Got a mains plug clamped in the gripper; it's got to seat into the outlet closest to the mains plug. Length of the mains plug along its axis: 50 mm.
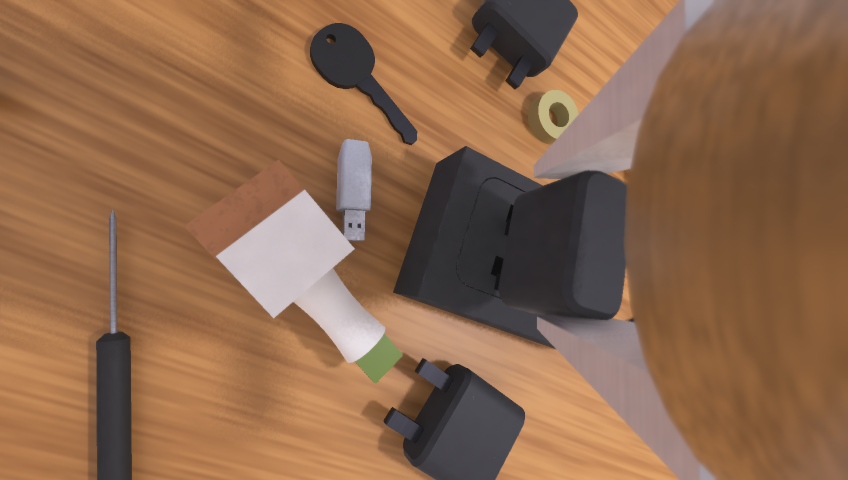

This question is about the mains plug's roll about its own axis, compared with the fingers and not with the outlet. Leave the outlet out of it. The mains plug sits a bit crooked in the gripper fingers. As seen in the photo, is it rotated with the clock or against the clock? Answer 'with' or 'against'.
with
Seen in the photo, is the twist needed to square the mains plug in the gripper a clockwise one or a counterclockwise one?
It's a counterclockwise twist.
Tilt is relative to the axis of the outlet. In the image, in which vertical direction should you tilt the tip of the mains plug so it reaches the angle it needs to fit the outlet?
Up
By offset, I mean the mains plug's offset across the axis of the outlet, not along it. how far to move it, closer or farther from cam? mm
farther, 2.0 mm
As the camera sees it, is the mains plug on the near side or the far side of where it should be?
the near side
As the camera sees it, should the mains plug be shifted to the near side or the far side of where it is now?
the far side
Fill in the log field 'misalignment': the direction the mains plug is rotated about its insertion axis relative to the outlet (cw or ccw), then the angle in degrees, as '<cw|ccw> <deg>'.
ccw 5
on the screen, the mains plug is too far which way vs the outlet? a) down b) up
a
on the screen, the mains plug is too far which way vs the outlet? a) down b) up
a
